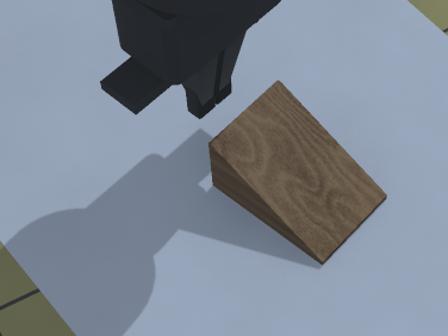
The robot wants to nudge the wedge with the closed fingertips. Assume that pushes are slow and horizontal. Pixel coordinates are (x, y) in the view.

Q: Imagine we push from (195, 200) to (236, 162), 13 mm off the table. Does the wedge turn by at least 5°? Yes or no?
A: Yes
